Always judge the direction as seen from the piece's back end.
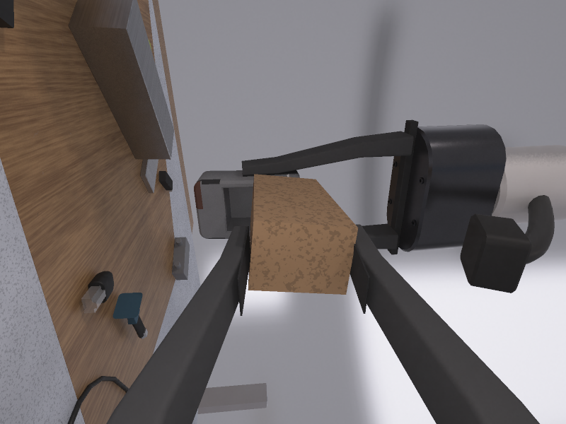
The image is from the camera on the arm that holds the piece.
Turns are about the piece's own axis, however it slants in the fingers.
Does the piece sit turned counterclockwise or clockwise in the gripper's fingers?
Clockwise
